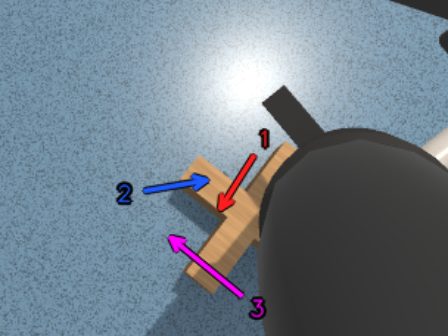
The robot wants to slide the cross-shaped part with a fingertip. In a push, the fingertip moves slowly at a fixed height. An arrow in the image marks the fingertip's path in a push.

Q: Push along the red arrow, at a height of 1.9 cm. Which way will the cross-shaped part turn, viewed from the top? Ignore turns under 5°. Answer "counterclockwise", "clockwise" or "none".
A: counterclockwise
